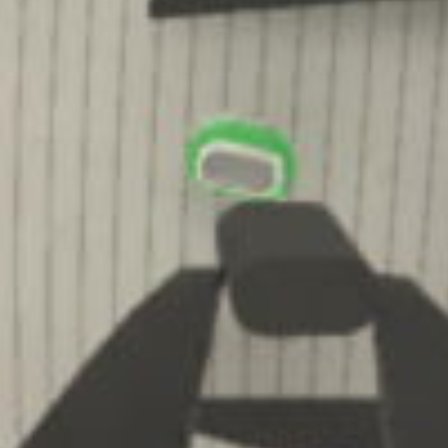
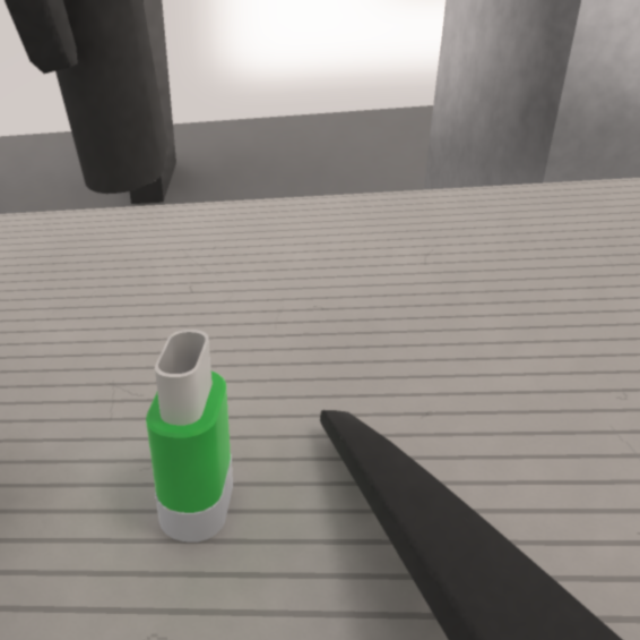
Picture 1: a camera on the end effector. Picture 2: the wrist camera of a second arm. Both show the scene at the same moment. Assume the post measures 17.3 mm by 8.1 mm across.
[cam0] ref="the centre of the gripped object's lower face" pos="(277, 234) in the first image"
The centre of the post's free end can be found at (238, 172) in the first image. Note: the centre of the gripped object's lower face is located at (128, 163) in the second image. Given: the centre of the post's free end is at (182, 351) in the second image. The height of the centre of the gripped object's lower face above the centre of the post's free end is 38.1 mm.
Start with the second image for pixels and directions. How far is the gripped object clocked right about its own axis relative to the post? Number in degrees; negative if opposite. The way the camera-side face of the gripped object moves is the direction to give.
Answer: 9.6
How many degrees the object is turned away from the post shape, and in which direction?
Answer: 9.6° counterclockwise
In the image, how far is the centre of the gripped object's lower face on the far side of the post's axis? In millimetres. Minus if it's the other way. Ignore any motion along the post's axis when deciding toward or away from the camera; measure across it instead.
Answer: -7.4
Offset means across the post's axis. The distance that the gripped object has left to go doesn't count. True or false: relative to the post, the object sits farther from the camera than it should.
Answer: False
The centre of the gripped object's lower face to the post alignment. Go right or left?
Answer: Right
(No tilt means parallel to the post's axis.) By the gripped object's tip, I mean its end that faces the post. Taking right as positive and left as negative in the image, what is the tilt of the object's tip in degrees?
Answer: 4.6°
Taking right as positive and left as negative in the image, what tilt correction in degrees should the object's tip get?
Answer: -4.6°
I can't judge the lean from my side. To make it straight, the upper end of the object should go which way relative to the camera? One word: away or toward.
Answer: away
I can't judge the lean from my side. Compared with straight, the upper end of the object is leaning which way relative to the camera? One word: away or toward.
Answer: toward
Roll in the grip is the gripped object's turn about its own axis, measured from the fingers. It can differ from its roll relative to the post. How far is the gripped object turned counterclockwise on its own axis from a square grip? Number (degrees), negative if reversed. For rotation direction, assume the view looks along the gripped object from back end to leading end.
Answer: -0.2
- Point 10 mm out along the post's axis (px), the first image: (236, 179)
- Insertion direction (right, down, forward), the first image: [-0.07, -0.15, 0.99]
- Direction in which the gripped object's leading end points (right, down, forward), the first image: [-0.20, -0.22, 0.96]
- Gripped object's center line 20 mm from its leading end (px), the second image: (96, 17)
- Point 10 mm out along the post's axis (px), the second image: (177, 305)
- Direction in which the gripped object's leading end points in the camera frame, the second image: [0.16, 0.77, 0.61]
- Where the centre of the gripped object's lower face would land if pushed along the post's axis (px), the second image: (155, 376)
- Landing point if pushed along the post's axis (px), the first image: (278, 195)
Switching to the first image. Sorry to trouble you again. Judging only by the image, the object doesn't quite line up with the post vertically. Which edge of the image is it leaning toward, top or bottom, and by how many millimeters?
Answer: Bottom, 4.8 mm
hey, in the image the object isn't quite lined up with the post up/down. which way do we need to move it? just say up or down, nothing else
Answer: up
